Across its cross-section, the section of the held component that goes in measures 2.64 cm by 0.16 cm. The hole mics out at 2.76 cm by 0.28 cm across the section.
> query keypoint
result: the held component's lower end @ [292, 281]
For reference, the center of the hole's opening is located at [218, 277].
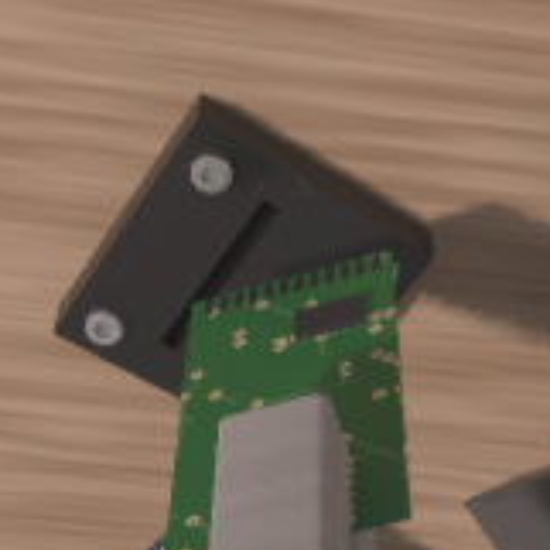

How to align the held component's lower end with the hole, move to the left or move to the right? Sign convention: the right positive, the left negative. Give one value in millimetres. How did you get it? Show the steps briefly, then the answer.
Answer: Leading end at [292, 281], hole at [218, 277]
Gap along the axis ≈ 15.5 mm
Pushed straight in, it lands at [293, 220]
Its miss has a component of 71.9 px to the right
Scale that way ≈ 7.33 px/mm
Offset = 71.9 / 7.33 = 9.8 mm
Answer: -9.8

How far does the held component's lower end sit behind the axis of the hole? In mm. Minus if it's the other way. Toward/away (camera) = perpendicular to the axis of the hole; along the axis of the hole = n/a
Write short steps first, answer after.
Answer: Leading end at [292, 281], hole at [218, 277]
Gap along the axis ≈ 15.5 mm
Pushed straight in, it lands at [293, 220]
Its miss has a component of 61.9 px toward the viewer
Scale that way ≈ 6.35 px/mm
Offset = 61.9 / 6.35 = 9.7 mm
Answer: -9.7

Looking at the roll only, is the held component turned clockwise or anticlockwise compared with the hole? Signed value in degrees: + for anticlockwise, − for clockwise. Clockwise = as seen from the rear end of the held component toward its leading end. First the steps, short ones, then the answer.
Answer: Across its leading end, its midline runs from [194, 307] to [391, 255]
Matched to the hole, that would run from [237, 353] to [350, 205]
So it's rolled about 39° clockwise
Answer: -39

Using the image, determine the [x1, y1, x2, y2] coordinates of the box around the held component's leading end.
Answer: [192, 249, 393, 312]

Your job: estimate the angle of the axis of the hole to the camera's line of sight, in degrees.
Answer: 32°

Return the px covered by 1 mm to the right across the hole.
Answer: 7.2

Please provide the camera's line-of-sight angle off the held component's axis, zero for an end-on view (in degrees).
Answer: 32°

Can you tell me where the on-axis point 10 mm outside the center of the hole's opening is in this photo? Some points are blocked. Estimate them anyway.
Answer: [214, 317]

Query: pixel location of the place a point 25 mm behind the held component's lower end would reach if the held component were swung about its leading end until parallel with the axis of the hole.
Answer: [289, 396]

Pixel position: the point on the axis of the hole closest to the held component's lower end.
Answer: [212, 340]
